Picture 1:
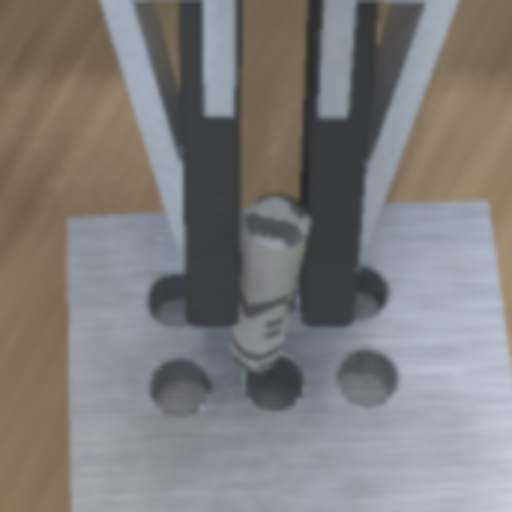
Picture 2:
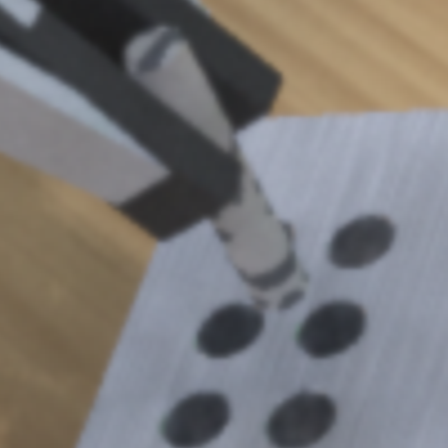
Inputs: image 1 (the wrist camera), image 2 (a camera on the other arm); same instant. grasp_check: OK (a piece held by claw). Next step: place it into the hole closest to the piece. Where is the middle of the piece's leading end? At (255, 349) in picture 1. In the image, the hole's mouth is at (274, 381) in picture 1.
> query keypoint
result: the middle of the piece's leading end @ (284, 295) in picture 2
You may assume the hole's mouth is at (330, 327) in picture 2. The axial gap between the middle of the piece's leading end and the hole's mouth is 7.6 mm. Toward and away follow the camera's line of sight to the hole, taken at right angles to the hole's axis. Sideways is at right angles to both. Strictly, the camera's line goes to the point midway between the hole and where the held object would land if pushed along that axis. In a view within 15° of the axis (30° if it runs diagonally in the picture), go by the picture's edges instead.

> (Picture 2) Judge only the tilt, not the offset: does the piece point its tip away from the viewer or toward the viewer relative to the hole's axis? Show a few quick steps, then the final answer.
If it were straight, the piece would be seen about 47° from end-on
It's seen about 50° from end-on
Its rear end leans 50 - 47 = 3° away from the viewer, so its tip points toward the viewer
Answer: Toward
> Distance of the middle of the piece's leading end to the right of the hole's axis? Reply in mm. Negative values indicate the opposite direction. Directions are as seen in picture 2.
-2.4
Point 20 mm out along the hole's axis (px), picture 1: (281, 319)
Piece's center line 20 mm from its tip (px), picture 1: (268, 274)
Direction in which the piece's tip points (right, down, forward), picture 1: [-0.05, 0.26, 0.96]
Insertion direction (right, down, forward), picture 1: [-0.01, 0.24, 0.97]
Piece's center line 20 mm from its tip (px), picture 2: (203, 143)
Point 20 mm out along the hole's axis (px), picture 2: (256, 188)
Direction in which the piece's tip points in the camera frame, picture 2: [0.35, 0.64, 0.68]
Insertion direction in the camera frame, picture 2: [0.34, 0.61, 0.72]
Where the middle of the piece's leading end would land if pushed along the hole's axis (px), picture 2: (312, 346)
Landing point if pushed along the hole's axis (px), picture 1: (254, 371)
